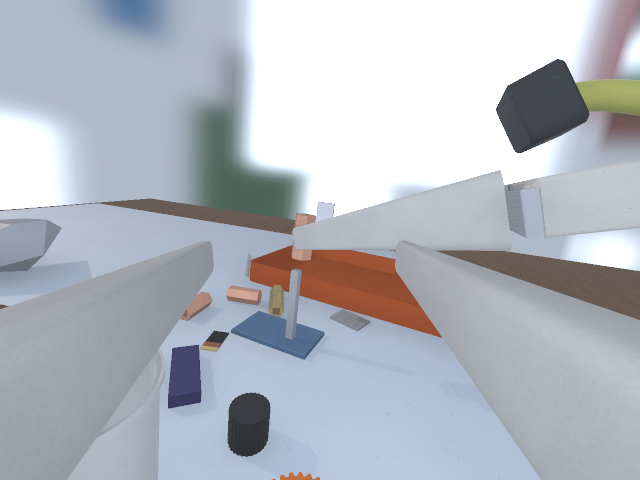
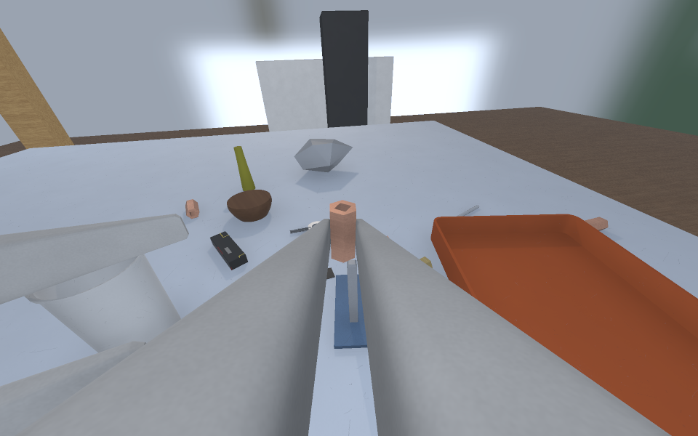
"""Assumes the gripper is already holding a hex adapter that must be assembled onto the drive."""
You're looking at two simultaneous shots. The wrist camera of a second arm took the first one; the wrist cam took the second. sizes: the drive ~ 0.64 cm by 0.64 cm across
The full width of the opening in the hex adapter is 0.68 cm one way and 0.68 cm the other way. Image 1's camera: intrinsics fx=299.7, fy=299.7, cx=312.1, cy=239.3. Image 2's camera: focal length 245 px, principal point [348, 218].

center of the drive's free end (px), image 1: [296, 269]
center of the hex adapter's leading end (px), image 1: [300, 258]
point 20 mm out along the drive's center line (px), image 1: [298, 244]
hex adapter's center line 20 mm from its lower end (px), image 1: [304, 231]
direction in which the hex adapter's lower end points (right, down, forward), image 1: [-0.12, 0.97, 0.19]
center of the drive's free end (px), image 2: [351, 262]
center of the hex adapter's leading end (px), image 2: [342, 254]
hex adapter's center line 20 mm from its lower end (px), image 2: [342, 226]
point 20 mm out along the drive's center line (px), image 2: [350, 237]
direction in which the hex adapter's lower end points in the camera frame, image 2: [-0.01, 0.84, 0.54]
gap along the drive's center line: 11.7 mm
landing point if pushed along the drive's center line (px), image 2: [343, 268]
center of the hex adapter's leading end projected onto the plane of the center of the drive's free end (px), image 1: [299, 273]
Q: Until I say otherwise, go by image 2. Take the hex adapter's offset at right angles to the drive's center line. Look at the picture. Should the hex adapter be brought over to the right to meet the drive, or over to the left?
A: right
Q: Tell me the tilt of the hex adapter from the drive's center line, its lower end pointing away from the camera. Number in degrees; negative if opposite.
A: 0
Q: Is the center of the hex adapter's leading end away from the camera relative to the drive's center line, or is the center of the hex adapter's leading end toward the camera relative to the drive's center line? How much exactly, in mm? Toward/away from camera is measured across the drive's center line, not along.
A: 5.2 mm toward
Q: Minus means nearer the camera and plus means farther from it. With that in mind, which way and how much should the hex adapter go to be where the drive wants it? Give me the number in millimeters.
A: +5.2 mm
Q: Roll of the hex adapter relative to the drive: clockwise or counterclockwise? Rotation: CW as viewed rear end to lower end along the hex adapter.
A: clockwise
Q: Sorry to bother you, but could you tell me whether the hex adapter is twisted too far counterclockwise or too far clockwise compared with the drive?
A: Clockwise
